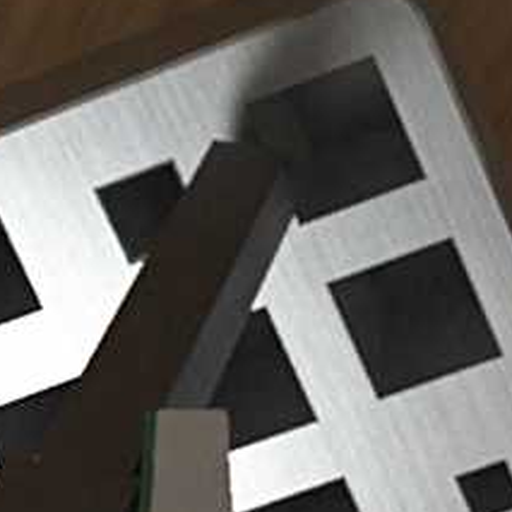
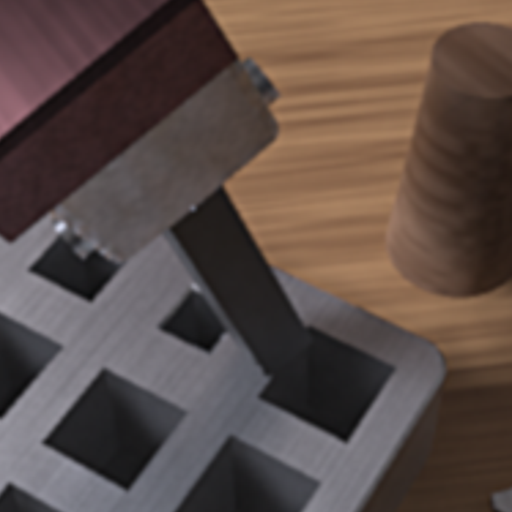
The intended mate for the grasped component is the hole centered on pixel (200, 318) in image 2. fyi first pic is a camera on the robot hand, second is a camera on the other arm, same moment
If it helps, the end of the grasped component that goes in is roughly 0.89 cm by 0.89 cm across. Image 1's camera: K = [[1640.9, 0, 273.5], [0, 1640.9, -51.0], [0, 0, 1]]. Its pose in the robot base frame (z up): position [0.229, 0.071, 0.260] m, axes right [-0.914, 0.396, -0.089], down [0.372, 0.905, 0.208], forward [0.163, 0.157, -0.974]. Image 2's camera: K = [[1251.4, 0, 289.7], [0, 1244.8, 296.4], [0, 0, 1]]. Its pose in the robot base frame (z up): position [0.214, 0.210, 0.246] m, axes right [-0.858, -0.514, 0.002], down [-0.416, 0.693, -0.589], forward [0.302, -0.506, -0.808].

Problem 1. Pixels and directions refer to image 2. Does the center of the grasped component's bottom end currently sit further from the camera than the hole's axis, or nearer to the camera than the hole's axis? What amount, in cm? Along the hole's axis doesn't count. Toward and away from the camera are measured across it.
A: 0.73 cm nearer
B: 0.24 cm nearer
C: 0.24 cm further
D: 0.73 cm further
A
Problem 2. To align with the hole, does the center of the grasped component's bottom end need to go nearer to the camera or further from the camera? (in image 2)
Further
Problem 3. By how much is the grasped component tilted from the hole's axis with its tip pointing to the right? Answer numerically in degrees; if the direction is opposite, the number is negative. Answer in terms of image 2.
19
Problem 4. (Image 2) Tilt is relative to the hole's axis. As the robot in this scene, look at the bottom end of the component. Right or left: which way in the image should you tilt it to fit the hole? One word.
left
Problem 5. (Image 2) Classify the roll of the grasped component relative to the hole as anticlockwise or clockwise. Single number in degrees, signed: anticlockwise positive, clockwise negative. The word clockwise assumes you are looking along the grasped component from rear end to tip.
-24
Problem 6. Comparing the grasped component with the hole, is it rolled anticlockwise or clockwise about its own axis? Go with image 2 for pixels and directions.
Clockwise
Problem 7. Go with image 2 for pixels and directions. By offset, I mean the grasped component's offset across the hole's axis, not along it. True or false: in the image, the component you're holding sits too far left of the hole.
False
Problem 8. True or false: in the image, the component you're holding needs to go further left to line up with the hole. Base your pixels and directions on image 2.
True
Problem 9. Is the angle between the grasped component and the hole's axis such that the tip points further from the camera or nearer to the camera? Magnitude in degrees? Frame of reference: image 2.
2° nearer
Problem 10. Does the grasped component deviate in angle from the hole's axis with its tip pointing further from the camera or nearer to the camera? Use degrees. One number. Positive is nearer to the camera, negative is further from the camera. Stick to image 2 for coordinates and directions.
2
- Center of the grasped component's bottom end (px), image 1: (253, 178)
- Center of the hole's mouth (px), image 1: (151, 212)
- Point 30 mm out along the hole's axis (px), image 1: (100, 327)
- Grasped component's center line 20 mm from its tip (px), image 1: (195, 292)
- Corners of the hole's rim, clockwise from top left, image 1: (98, 191), (171, 162), (203, 233), (131, 261)
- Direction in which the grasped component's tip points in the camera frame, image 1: [0.28, -0.45, 0.85]
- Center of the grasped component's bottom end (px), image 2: (274, 342)
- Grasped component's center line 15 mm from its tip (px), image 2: (238, 285)
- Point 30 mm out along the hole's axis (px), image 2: (188, 192)
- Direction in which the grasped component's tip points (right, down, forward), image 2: [0.32, 0.56, 0.76]
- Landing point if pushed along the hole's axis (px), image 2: (274, 353)
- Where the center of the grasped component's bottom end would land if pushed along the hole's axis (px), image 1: (256, 168)
